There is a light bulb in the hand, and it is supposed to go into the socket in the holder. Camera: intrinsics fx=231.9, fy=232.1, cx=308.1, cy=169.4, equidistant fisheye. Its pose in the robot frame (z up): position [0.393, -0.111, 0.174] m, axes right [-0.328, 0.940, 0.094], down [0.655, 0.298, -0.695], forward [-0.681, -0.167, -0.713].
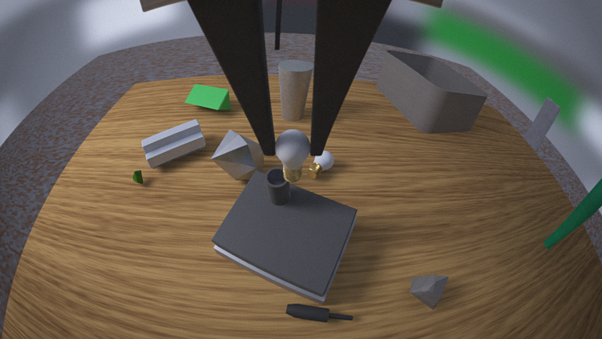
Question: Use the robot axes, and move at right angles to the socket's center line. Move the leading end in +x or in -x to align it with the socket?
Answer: +x

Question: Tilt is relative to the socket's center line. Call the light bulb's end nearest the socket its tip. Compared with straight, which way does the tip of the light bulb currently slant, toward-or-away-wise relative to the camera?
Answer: Toward the camera

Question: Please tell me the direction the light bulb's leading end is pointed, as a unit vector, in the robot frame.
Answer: [-0.05, 0.02, -1.00]

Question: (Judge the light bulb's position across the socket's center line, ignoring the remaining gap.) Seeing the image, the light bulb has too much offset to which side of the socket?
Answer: The right

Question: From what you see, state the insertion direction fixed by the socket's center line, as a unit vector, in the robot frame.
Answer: [-0.17, 0.01, -0.98]

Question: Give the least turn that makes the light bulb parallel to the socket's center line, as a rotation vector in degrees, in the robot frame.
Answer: [-1, 7, 0]

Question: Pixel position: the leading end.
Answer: [292, 175]

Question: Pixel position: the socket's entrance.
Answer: [276, 176]

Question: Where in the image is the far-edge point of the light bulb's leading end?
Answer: [291, 169]

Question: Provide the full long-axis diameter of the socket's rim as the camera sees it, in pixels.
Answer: 20 px

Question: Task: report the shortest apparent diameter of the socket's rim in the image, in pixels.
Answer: 16 px

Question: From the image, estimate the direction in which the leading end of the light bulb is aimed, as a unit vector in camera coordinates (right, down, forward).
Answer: [-0.06, 0.67, 0.74]

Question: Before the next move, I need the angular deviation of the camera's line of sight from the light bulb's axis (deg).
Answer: 40 deg
